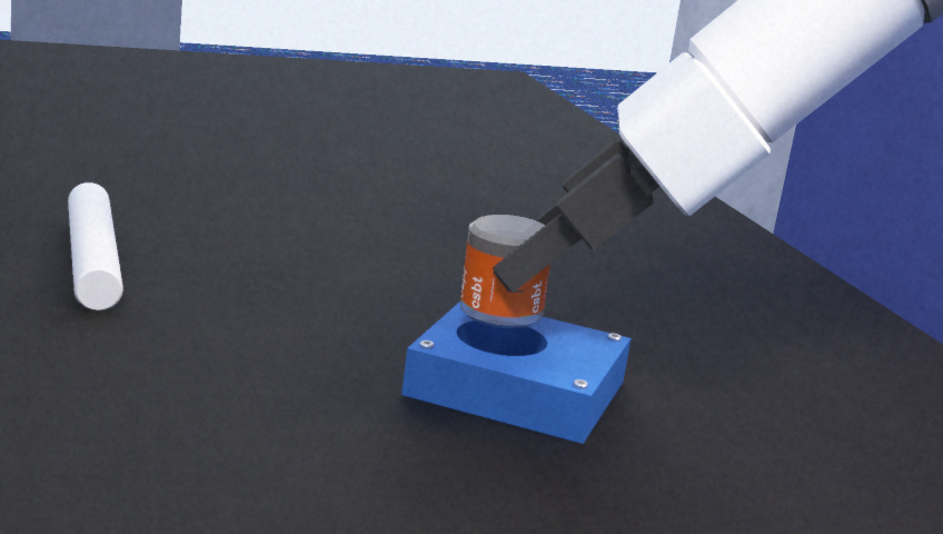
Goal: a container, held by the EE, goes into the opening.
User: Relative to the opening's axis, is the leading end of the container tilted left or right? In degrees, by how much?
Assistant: 1° right
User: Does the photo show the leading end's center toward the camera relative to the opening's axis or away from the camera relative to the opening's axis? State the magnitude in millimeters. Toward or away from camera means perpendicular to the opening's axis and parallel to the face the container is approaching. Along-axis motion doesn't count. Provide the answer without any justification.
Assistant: 6.4 mm away
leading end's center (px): [501, 313]
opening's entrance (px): [501, 337]
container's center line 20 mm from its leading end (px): [507, 265]
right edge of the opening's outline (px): [547, 343]
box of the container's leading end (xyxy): [464, 300, 537, 328]
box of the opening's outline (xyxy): [456, 319, 547, 356]
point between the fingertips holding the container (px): [505, 270]
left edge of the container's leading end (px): [464, 309]
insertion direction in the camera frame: [-0.13, 0.94, 0.33]
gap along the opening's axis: 6.9 mm
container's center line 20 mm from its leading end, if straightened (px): [508, 265]
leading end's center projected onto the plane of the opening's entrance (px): [498, 330]
